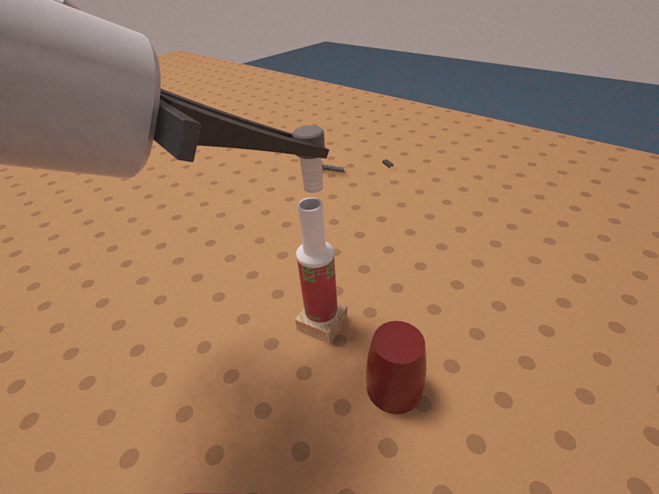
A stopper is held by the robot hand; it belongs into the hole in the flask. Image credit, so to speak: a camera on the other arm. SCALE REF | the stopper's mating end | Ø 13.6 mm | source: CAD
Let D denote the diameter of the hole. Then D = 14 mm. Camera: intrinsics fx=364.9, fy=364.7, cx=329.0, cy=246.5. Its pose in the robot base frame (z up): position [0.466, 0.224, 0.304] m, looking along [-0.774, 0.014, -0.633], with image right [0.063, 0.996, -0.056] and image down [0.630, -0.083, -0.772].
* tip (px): (313, 188)
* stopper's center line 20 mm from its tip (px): (310, 160)
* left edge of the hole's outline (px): (299, 205)
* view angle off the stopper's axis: 60°
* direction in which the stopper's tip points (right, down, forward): [0.06, 0.77, 0.63]
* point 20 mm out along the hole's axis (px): (307, 177)

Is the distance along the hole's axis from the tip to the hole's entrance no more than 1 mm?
no
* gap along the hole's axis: 10.1 mm
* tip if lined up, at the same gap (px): (308, 191)
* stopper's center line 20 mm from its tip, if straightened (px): (310, 160)
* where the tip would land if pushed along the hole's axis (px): (314, 201)

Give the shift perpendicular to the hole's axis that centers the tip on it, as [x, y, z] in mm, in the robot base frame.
[3.5, -3.3, 0.0]

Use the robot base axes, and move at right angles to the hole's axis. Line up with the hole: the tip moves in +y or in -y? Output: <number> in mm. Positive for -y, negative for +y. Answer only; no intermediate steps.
3.3

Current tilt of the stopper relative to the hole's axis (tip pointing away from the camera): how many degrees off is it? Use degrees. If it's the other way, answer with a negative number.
0

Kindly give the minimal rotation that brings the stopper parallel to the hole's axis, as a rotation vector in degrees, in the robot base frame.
[0, 0, 0]

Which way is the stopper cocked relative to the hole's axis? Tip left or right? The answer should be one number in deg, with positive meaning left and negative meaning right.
0

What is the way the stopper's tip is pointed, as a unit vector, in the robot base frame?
[0.00, 0.00, -1.00]
